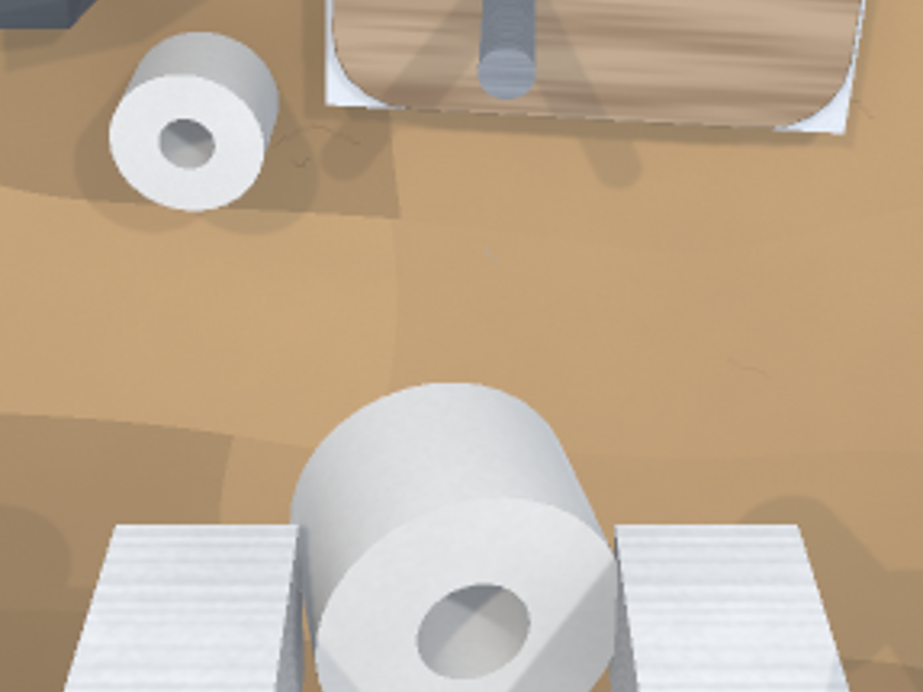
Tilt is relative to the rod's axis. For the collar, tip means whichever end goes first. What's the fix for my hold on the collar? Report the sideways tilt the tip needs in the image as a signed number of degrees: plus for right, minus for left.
15°
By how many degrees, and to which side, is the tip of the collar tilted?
15° to the left
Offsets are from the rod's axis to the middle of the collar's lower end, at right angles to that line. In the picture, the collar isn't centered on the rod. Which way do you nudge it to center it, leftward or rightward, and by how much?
Rightward, 4.9 mm
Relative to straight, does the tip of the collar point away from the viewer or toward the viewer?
away
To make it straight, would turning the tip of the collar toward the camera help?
Yes
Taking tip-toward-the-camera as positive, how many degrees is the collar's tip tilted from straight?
-5 degrees
